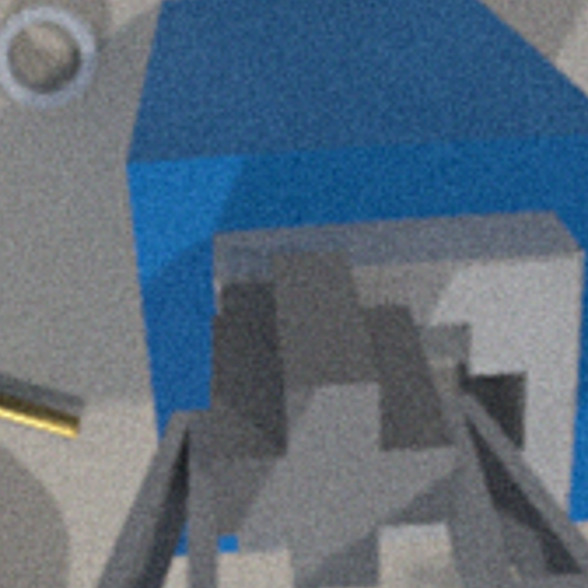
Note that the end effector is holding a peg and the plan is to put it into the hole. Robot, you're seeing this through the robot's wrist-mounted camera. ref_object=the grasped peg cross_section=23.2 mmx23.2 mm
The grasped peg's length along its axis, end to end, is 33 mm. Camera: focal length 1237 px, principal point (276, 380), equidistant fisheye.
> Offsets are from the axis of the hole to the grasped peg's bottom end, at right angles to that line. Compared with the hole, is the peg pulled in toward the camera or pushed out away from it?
Pulled in
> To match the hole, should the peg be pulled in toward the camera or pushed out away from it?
Pushed out
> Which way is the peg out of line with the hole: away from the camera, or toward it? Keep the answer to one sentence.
It is out of line toward the camera.
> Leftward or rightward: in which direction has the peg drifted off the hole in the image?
Leftward
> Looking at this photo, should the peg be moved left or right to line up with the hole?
It should be moved right.
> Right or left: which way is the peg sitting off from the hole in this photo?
left
